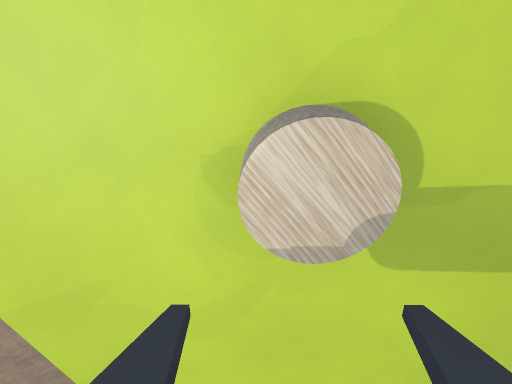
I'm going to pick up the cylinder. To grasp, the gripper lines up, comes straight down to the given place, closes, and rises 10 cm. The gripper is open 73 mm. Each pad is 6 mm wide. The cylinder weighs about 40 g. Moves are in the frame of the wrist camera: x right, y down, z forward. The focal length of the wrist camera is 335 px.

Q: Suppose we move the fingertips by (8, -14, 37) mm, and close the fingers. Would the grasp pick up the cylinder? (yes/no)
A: no
